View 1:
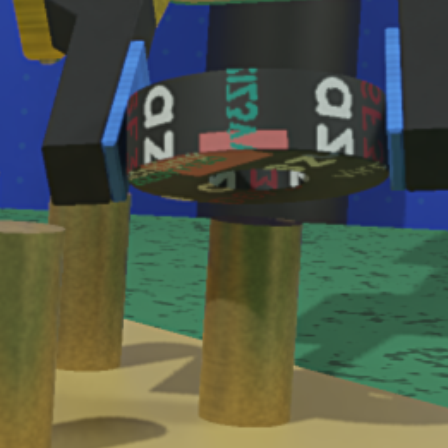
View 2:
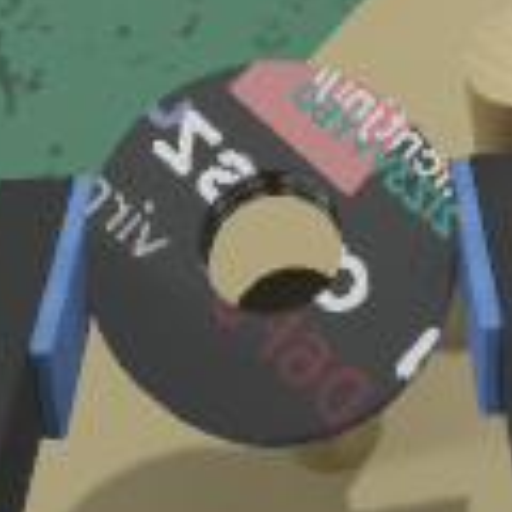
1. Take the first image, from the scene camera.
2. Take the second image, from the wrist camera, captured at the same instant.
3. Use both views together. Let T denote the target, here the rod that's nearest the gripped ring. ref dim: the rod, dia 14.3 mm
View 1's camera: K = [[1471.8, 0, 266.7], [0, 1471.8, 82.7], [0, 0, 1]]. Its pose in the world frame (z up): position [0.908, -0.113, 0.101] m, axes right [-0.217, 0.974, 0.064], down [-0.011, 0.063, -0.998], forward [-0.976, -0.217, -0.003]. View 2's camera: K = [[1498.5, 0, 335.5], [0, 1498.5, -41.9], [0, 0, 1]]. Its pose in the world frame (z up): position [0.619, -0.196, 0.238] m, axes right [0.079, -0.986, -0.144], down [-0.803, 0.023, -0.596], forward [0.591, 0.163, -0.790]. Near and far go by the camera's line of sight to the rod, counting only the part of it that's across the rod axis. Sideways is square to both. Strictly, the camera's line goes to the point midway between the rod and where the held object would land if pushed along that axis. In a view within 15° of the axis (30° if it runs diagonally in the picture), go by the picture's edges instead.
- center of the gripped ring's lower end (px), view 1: (258, 179)
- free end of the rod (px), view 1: (256, 220)
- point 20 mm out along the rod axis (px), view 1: (264, 91)
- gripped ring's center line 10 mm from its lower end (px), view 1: (257, 115)
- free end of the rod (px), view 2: (291, 324)
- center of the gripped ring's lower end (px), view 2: (277, 262)
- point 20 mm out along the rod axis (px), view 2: (259, 246)
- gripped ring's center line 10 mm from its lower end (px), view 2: (272, 244)
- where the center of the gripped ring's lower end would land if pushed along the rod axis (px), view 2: (287, 287)
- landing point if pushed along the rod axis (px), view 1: (255, 223)
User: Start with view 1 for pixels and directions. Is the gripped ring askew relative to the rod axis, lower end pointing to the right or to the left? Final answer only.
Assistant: right
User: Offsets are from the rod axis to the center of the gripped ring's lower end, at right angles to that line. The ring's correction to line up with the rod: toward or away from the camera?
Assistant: Away
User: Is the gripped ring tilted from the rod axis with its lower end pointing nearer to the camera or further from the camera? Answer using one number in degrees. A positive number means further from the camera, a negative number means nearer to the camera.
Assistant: -16
